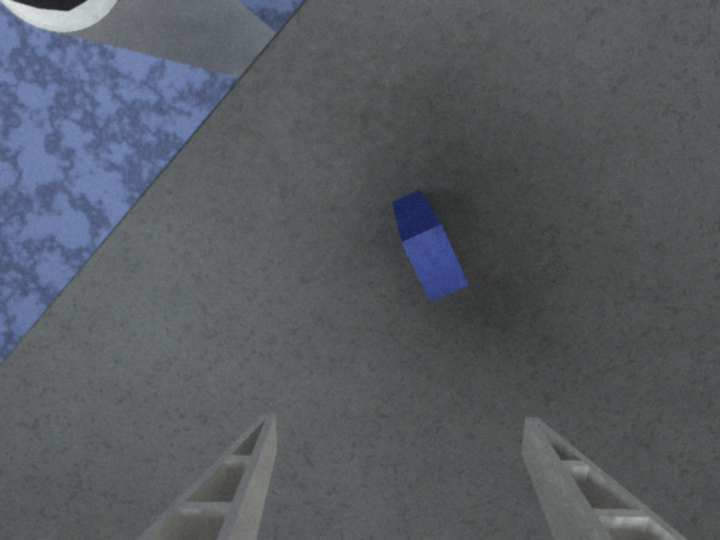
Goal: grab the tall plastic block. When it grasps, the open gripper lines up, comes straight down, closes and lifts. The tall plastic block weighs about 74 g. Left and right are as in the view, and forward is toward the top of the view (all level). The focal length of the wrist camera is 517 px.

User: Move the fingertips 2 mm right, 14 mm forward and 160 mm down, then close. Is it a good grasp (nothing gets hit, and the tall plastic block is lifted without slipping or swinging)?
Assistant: No
